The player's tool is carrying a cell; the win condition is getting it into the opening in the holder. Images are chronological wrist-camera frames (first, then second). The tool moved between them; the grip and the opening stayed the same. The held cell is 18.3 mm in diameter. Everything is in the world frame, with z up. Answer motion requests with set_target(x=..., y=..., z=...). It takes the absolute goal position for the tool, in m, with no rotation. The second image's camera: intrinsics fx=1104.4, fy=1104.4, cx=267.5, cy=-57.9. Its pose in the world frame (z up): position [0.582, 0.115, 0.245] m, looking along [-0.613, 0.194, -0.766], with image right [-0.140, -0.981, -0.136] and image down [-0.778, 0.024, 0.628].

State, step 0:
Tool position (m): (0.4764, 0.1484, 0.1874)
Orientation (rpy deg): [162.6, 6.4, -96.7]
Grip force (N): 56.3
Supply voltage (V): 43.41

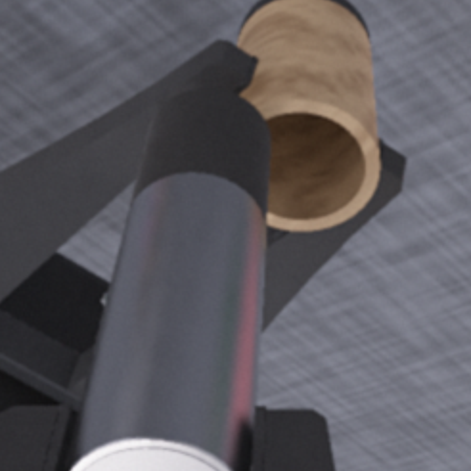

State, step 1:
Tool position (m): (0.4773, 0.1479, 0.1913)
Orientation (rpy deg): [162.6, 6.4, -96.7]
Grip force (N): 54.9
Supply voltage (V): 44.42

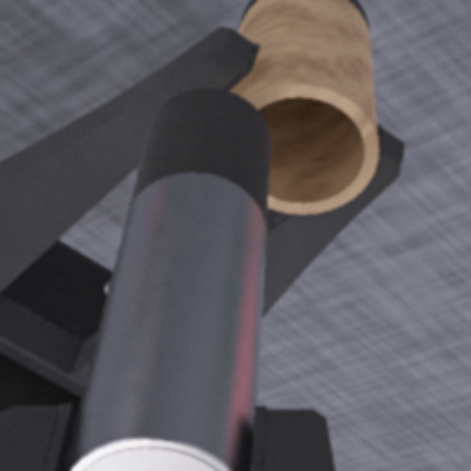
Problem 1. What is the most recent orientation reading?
[162.6, 6.4, -96.7]
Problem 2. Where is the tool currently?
(0.4773, 0.1479, 0.1913)
